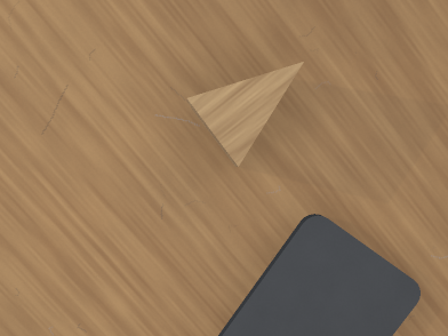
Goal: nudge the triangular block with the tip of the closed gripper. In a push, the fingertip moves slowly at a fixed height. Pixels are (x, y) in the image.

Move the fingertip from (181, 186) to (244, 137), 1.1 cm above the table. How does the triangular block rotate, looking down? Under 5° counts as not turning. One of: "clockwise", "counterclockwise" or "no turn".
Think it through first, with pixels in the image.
In the image, it goes mostly right.
The center of mass is at (240, 114).
The push's line passes below the center of mass.
Pushing right, below the center of mass, turns it counterclockwise.
Answer: counterclockwise
